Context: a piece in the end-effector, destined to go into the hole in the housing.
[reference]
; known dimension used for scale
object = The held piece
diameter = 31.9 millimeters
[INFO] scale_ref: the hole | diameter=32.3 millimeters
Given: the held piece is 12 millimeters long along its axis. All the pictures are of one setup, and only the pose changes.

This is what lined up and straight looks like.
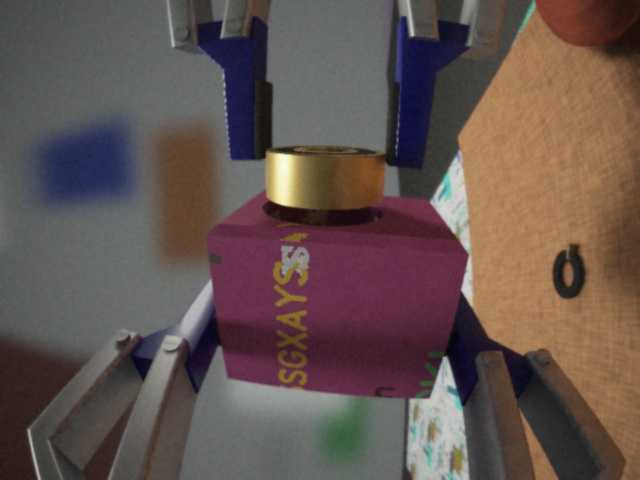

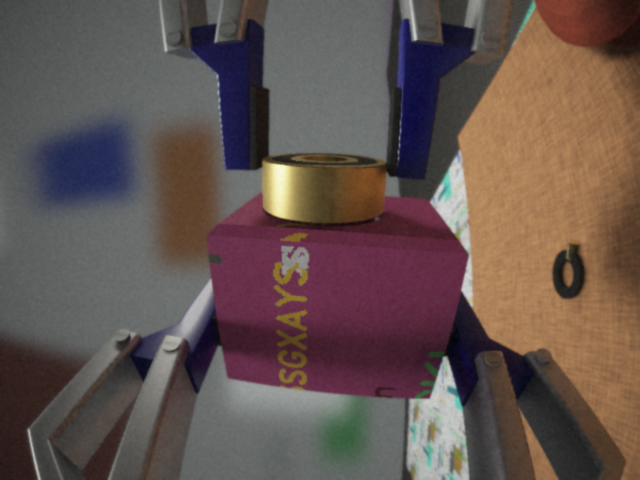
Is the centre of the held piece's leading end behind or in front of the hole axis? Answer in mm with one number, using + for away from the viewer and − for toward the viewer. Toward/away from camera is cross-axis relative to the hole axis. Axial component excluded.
-3.8

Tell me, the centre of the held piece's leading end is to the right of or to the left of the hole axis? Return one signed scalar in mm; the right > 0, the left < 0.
-0.3

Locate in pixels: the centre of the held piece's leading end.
(323, 204)

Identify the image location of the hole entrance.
(324, 207)

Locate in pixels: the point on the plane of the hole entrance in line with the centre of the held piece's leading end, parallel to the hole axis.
(323, 210)

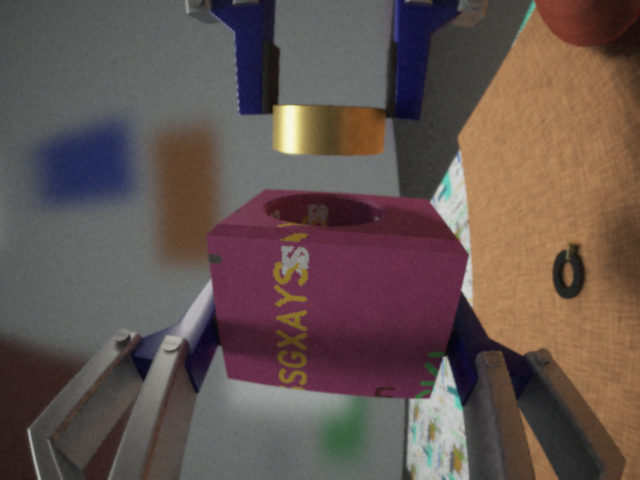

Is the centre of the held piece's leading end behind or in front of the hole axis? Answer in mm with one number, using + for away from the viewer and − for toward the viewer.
7.9

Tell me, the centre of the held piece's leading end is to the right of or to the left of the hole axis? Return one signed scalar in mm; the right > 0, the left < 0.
0.6

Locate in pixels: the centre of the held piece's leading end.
(328, 147)

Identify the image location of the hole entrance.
(324, 207)

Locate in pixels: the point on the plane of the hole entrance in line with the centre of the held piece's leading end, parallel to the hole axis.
(326, 200)

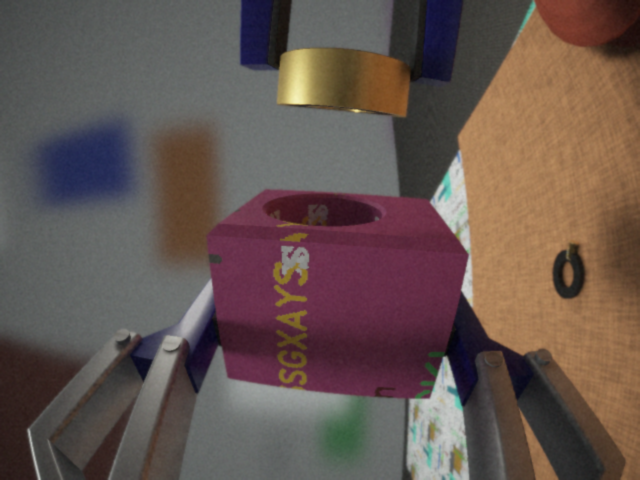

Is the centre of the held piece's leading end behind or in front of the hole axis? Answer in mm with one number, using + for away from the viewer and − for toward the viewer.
-4.7

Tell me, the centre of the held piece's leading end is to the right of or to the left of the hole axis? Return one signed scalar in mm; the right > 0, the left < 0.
3.5

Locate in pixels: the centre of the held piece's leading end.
(341, 109)

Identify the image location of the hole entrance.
(324, 207)

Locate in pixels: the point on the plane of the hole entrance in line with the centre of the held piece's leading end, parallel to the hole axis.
(337, 212)

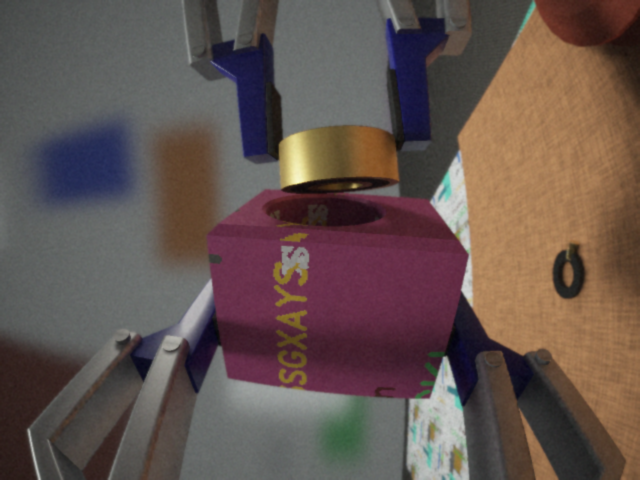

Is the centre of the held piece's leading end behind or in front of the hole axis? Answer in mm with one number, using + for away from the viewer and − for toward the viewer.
-0.5

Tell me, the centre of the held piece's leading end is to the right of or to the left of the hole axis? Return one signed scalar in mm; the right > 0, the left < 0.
4.1

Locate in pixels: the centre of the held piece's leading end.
(340, 186)

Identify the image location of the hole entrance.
(324, 207)

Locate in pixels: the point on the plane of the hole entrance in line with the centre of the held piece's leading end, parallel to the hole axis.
(339, 208)

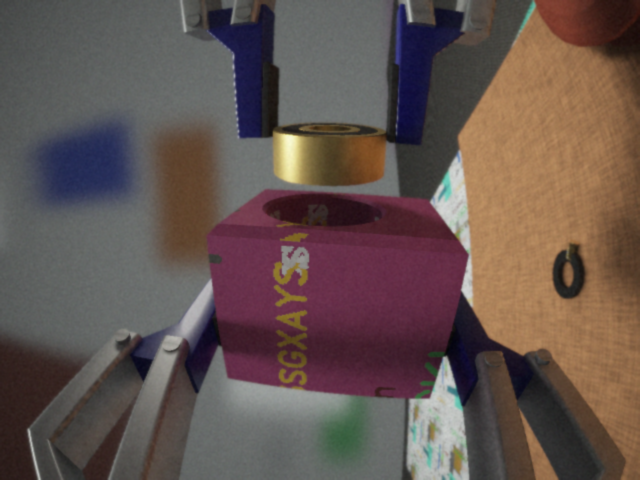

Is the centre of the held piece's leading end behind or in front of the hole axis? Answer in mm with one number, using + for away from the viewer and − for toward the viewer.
6.9

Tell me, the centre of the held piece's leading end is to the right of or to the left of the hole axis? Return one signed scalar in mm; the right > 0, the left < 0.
1.0

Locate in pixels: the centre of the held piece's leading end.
(329, 170)

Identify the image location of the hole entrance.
(324, 207)

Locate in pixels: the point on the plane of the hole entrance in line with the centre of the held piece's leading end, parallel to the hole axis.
(328, 201)

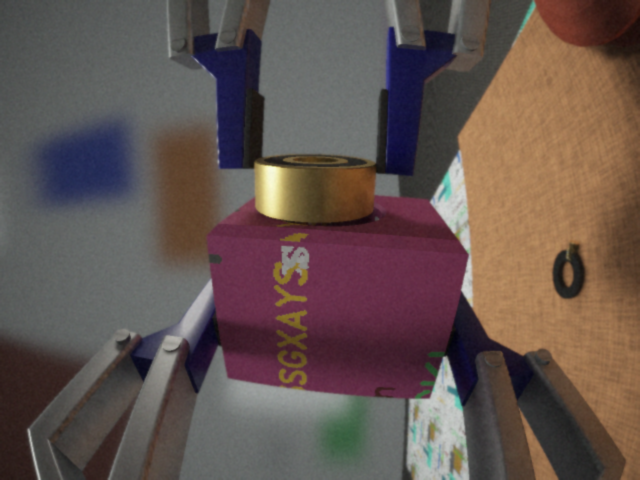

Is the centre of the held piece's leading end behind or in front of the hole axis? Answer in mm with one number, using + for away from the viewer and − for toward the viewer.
-1.7

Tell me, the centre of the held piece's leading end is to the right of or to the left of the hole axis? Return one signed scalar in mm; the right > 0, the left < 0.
-2.7

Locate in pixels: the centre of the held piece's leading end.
(314, 204)

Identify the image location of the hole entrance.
(324, 207)

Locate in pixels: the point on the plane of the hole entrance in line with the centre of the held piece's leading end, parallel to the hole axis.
(314, 208)

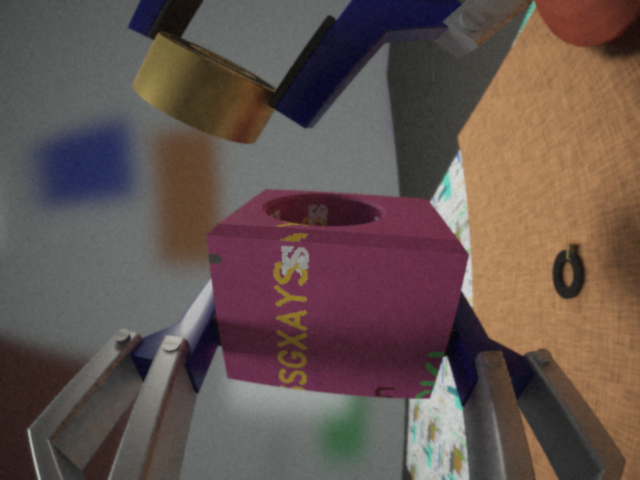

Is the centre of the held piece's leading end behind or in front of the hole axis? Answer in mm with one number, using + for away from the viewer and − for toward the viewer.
-10.6

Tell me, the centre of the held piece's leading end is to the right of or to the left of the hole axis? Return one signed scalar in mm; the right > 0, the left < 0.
-31.8

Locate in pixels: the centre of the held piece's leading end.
(196, 108)

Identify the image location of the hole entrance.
(324, 207)

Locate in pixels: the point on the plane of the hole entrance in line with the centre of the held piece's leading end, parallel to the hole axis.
(202, 222)
